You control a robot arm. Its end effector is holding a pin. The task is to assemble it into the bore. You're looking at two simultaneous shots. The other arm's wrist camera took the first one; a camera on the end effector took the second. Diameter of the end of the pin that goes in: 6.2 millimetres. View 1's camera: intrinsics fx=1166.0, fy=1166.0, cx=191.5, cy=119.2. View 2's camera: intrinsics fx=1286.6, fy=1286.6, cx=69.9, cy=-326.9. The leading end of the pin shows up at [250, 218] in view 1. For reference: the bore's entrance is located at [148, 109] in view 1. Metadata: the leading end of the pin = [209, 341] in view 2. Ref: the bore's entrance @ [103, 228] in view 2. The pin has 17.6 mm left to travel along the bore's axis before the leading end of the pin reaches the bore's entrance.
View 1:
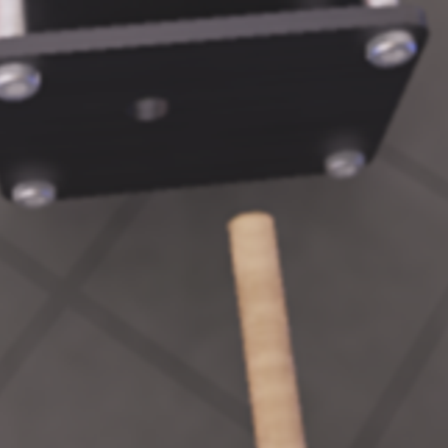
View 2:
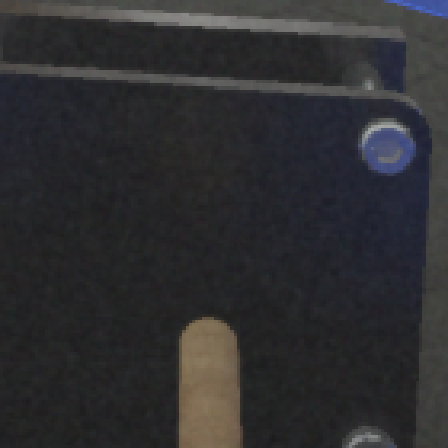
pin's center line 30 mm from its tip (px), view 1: [279, 431]
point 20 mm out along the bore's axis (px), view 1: [164, 235]
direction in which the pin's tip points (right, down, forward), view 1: [-0.11, -0.92, 0.36]
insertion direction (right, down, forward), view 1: [-0.13, -0.89, 0.44]
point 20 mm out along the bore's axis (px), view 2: [92, 315]
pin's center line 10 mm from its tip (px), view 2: [209, 404]
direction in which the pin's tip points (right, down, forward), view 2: [0.10, -0.13, 0.99]
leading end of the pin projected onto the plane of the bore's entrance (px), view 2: [206, 261]
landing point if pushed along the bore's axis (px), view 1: [232, 111]

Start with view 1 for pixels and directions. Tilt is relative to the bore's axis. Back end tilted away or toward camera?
away

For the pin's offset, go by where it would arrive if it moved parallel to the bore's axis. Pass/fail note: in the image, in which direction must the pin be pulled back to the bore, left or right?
Left

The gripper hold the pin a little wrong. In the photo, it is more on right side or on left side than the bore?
Right side

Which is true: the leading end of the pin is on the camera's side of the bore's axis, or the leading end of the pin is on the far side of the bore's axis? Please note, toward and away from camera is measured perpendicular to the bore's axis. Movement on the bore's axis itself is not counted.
far side

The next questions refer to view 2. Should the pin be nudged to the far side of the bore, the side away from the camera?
No
